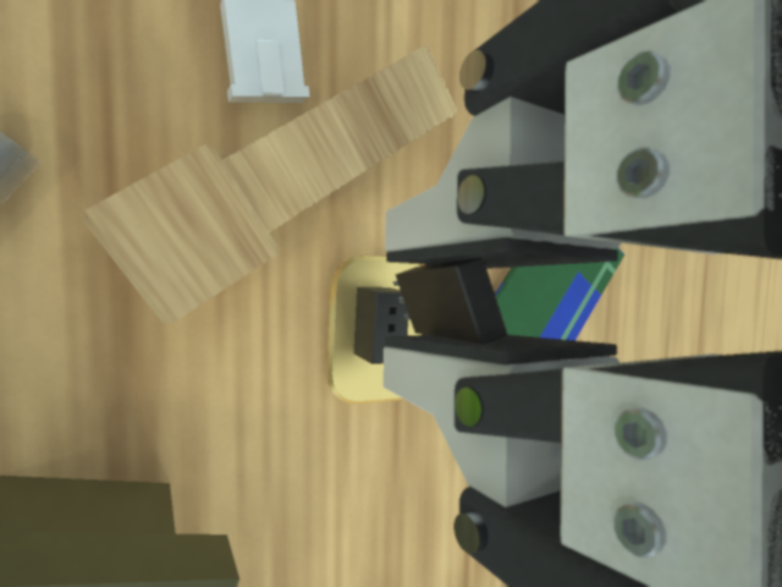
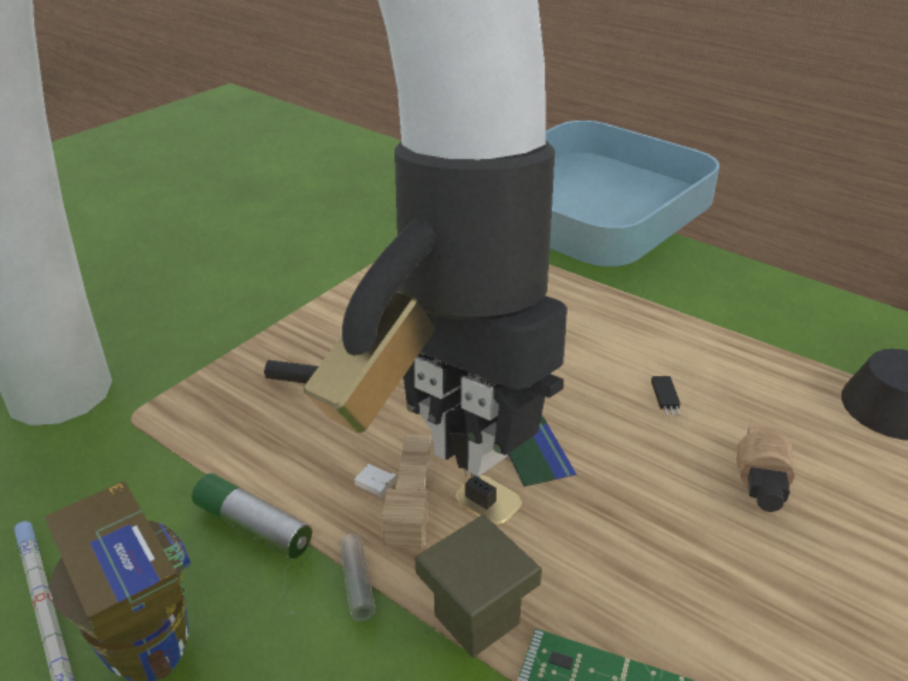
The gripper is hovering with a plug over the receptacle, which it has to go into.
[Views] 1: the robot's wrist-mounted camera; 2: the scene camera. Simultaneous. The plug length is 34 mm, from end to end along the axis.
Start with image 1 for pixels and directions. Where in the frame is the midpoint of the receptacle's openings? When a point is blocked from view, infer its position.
(392, 328)

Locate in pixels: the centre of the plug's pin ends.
(401, 299)

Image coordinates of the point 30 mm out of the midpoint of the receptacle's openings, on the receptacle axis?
(480, 361)

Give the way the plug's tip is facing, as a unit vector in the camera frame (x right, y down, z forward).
[-0.31, 0.01, 0.95]

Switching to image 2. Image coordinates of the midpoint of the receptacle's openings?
(480, 484)

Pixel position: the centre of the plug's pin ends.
(472, 476)

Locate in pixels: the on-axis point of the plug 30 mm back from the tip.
(462, 436)

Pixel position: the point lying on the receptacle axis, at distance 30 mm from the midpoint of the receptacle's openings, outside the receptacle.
(481, 442)

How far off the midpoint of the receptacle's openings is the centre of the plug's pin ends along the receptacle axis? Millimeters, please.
1.3 mm

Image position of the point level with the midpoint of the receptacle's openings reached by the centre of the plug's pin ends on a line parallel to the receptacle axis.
(472, 478)

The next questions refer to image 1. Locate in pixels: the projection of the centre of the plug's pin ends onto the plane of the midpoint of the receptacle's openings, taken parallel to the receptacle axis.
(398, 298)

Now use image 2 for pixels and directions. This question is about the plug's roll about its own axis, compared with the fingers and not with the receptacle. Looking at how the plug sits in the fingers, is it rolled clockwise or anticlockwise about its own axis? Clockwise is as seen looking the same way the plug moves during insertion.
Anticlockwise

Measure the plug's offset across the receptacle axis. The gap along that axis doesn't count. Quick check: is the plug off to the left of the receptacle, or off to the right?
It's off to the left.

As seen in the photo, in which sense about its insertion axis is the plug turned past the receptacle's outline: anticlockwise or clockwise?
anticlockwise

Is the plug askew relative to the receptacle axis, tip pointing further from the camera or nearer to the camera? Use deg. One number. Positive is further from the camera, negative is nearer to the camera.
+2

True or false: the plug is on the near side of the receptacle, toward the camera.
False

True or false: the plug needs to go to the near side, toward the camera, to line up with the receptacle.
True

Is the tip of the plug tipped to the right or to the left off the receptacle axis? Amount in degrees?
Right, 10°

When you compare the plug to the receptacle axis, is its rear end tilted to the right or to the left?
Left
